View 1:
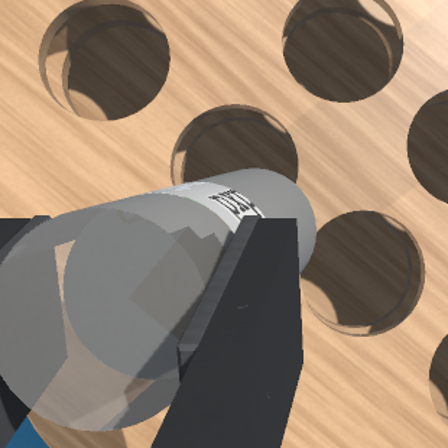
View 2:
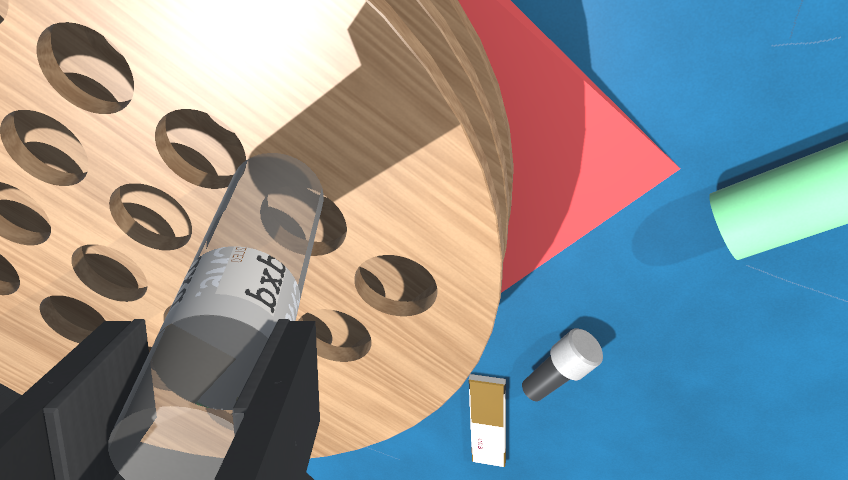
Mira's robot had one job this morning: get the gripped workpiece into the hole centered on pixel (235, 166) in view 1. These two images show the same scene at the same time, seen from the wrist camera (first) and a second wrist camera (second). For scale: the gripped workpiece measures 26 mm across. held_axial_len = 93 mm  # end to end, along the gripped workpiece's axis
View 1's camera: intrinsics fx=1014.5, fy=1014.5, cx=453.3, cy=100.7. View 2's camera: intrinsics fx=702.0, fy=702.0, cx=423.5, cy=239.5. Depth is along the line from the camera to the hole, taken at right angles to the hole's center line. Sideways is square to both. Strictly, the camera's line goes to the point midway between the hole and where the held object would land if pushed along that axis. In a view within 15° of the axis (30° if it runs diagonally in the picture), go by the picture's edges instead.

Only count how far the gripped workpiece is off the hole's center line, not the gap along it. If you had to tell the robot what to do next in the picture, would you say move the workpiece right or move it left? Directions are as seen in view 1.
I'd say move it left.
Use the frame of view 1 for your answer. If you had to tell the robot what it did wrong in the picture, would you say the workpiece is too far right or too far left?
I'd say it's too far right.
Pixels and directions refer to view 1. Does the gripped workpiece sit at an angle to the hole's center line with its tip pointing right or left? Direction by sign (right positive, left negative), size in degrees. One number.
9
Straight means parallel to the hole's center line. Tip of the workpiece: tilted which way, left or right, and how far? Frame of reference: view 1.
9° to the right
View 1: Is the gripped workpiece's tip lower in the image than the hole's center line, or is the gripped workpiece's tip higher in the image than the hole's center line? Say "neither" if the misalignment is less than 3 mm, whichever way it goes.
lower
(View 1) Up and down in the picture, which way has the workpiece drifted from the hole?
Down
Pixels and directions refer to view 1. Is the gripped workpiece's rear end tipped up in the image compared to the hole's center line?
no
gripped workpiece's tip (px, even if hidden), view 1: (254, 230)
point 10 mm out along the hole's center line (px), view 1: (232, 162)
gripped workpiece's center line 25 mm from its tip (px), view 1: (228, 245)
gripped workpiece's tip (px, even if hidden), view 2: (278, 192)
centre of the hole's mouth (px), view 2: (303, 222)
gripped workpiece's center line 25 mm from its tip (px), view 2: (261, 241)
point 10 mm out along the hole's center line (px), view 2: (293, 243)
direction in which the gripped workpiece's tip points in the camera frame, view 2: [0.00, -0.55, 0.83]
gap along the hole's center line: 0.41 cm
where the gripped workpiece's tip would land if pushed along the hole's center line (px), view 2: (282, 184)
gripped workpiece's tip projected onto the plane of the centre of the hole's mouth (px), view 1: (255, 230)
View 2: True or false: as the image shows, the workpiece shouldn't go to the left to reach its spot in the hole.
True
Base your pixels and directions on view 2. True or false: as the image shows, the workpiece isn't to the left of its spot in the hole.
False
